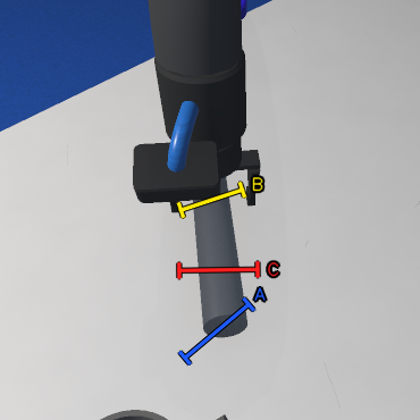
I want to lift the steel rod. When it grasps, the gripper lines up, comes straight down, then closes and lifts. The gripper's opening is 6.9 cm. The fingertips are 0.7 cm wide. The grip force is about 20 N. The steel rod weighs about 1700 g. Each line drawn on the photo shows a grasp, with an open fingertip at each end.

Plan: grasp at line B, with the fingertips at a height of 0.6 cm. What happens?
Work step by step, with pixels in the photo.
Open fingertips: (180, 210) and (242, 189)
Way in: clear.
The fingers overlap it by 3.1 cm from their tips.
Width at the pads: 4.0 cm
Once gripped, the pads press on it about 15° from head-on.
Weight: about 1700 g
Center of mass: (214, 231), 5.4 cm horizontally from the middle of where it's gripped
That's more twist than the pads can resist.
Answer: It swings in the fingers, since they grip too far from its center of mass.
